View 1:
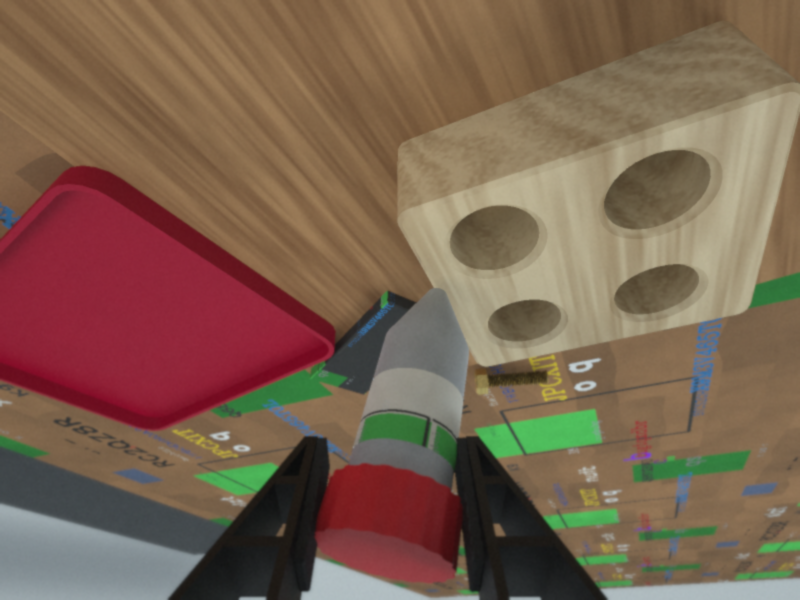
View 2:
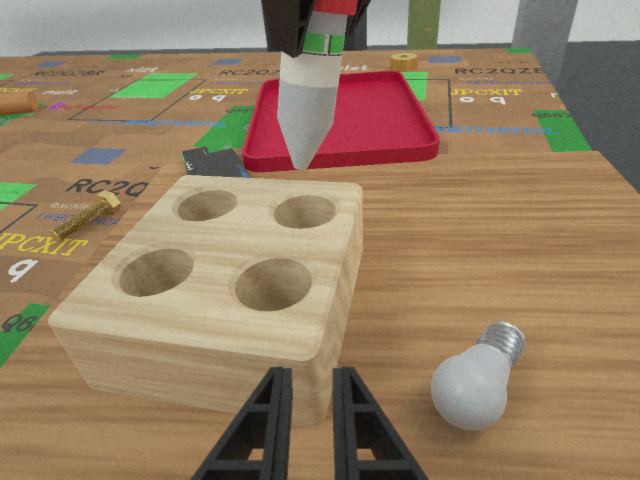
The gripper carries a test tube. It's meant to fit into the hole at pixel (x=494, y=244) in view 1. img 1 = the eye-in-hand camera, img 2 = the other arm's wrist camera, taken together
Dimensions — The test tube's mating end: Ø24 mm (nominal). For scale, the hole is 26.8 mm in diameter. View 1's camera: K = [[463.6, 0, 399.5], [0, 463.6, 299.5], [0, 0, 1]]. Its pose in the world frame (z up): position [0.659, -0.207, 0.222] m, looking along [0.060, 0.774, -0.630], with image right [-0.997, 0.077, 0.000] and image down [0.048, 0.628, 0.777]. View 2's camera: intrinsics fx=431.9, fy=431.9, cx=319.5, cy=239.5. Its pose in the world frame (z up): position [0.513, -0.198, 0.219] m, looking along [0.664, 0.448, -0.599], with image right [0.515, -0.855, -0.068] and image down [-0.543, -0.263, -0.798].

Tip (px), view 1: (437, 294)
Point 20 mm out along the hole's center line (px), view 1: (504, 296)
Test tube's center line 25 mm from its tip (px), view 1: (424, 357)
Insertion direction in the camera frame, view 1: [0.00, -0.78, 0.63]
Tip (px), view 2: (300, 167)
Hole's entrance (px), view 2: (304, 207)
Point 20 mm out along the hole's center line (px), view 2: (299, 165)
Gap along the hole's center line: 7.8 mm
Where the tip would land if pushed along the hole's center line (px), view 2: (302, 182)
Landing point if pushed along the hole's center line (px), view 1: (436, 276)
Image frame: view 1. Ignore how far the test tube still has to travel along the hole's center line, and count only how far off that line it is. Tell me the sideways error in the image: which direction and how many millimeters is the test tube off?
Left, 19.1 mm
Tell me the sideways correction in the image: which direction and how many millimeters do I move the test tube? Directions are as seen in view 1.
Right, 19.1 mm
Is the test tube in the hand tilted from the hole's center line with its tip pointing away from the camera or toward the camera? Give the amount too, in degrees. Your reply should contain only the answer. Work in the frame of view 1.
Away, 7.0°
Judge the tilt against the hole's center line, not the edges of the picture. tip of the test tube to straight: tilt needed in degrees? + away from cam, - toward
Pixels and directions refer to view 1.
-7.0°
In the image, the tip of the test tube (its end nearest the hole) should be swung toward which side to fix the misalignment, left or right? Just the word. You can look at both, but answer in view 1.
left
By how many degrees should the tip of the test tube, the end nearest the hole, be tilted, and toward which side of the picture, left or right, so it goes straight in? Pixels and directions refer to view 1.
10.5° to the left
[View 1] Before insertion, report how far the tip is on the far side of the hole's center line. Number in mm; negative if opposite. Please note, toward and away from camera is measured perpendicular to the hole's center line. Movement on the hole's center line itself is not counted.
10.7
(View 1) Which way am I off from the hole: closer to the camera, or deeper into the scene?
Deeper into the scene.
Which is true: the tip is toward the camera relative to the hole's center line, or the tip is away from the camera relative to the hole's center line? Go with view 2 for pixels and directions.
Away
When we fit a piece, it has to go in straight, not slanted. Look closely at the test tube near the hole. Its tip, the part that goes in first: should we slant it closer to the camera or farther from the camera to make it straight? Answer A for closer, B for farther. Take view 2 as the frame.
B
